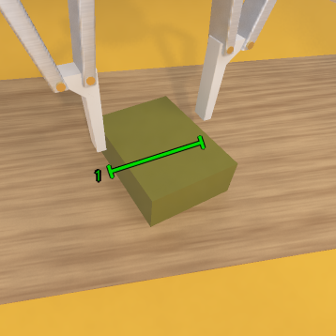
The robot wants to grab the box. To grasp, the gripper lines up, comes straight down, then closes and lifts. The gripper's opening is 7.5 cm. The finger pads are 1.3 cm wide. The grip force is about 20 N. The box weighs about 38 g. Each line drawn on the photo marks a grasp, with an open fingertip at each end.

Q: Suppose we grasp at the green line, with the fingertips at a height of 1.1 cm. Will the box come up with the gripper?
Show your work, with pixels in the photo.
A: Open fingertips: (110, 171) and (201, 142)
Way in: clear.
The fingers overlap it by 1.7 cm from their tips.
Width at the pads: 6.3 cm
Once gripped, the pads press on it head-on.
Weight: about 38 g
Center of mass: (159, 153), 0.1 cm horizontally from the middle of where it's gripped
The pads can hold that.
Answer: Yes.
